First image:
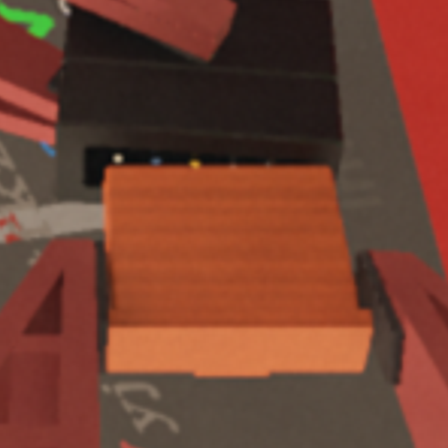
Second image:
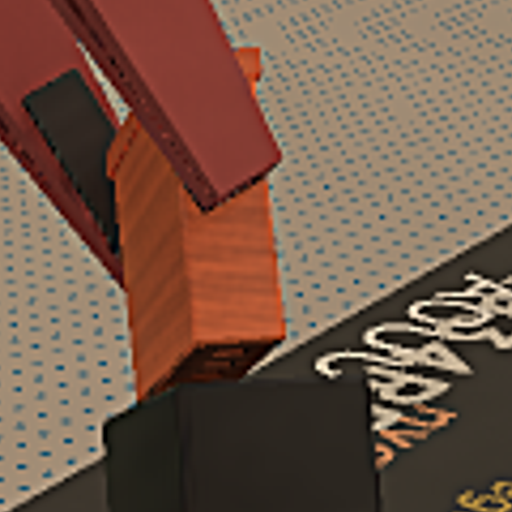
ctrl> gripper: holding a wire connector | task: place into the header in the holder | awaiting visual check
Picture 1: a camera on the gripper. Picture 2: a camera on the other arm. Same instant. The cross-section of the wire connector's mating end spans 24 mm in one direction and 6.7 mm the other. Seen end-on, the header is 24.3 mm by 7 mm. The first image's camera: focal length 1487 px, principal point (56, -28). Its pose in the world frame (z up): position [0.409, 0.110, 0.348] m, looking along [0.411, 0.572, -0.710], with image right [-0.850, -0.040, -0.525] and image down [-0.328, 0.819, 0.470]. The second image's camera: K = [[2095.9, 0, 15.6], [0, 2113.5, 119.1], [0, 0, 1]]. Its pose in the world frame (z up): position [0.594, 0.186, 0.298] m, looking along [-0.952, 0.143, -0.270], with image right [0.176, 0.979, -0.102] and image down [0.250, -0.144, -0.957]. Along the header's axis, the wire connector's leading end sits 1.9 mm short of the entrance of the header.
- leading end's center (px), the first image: (216, 185)
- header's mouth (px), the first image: (194, 174)
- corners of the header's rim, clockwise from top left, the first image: (84, 144), (311, 161), (302, 203), (82, 187)
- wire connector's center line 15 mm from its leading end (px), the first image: (230, 299)
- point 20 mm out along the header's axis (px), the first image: (192, 326)
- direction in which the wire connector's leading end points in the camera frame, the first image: [-0.01, -0.65, 0.76]
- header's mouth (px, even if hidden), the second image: (223, 398)
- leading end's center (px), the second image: (207, 375)
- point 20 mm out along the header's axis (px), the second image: (201, 129)
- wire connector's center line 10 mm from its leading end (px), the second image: (192, 244)
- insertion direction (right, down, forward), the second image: [0.06, 0.98, -0.21]
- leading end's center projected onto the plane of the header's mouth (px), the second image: (209, 402)
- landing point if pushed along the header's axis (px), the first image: (216, 172)
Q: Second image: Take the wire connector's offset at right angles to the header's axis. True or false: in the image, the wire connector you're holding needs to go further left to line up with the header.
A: False
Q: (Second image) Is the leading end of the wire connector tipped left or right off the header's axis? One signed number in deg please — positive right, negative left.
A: 2
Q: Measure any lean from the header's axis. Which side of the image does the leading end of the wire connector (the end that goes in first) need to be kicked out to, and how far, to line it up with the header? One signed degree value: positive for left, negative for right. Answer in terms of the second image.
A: 2°
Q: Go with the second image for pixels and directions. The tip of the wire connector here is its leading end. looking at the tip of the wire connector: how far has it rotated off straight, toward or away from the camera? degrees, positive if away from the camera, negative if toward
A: -5°
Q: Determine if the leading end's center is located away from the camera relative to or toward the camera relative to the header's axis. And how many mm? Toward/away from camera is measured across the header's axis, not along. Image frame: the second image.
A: away, 2.1 mm
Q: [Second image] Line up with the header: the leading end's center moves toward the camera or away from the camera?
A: toward
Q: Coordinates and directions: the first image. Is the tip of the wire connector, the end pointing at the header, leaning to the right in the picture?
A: No
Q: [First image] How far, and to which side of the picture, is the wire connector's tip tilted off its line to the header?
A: 5° to the left
